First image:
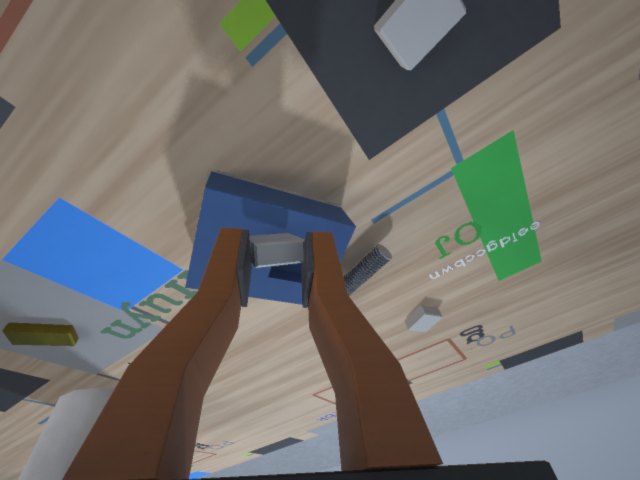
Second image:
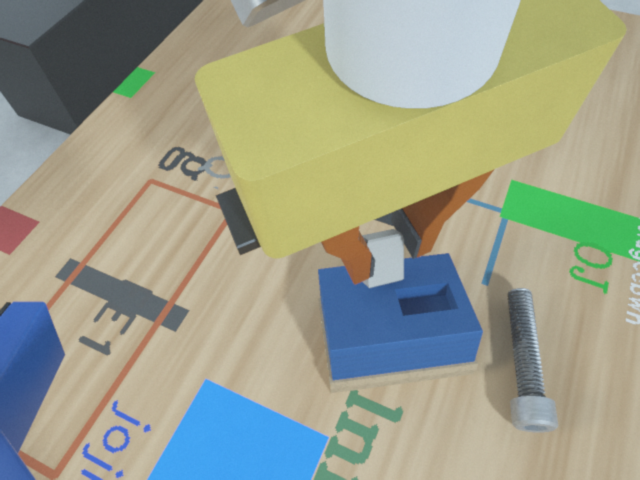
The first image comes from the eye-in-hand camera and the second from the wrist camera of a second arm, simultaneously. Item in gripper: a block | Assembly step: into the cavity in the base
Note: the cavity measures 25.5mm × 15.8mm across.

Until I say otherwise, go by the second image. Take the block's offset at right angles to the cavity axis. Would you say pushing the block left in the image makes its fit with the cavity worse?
Yes

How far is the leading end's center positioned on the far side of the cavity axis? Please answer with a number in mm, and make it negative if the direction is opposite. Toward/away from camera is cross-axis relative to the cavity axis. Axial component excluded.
5

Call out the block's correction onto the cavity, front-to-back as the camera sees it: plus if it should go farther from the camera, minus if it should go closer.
-5 mm
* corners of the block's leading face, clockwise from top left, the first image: [247, 237], [286, 234], [286, 250], [248, 253]
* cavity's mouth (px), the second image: [426, 298]
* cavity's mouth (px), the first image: [298, 268]
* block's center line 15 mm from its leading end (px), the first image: [275, 249]

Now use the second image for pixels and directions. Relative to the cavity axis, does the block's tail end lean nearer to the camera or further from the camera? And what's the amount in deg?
21° further

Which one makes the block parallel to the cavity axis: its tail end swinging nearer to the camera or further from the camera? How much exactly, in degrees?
21° nearer
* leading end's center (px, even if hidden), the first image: [267, 244]
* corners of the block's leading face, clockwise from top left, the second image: [363, 281], [393, 274], [401, 280], [369, 287]
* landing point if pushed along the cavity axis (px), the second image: [381, 286]

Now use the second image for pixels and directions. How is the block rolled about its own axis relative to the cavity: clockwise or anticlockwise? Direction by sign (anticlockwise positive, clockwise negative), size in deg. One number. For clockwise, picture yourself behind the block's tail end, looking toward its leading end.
16

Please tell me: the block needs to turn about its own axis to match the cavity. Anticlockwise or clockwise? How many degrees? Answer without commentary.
16° clockwise

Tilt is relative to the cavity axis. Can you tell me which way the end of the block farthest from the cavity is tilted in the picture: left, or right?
Left
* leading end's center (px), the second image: [382, 281]
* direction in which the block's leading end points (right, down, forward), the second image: [0.06, 0.92, 0.38]
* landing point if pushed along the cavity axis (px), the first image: [267, 240]

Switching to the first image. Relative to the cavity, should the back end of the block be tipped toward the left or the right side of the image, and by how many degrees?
Toward the left side, 12 degrees

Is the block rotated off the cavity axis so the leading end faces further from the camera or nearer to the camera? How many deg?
18° further

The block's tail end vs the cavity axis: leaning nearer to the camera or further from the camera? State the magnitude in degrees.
18° nearer
